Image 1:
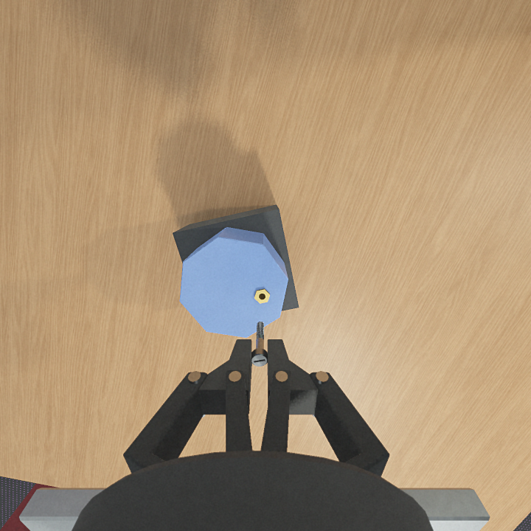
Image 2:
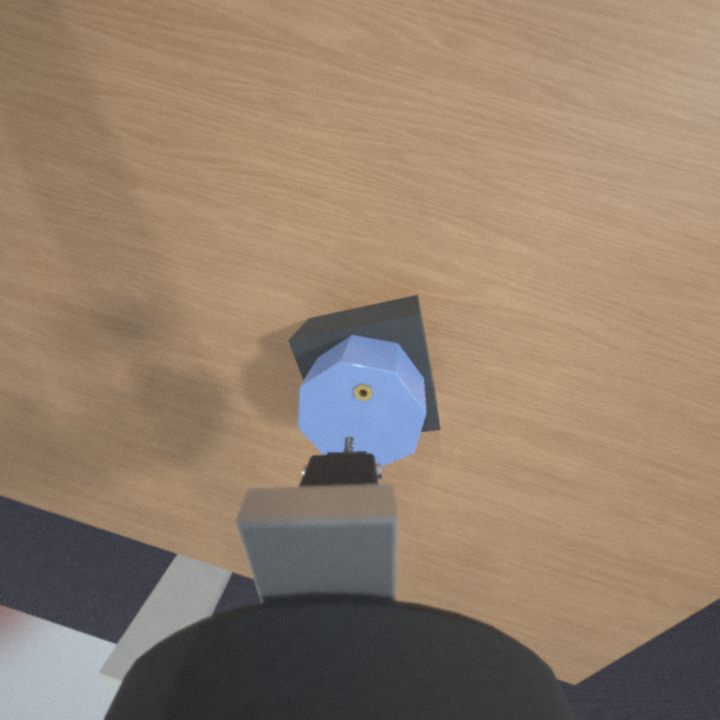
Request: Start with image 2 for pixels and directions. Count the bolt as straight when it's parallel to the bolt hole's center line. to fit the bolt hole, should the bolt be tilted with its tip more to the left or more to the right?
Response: right
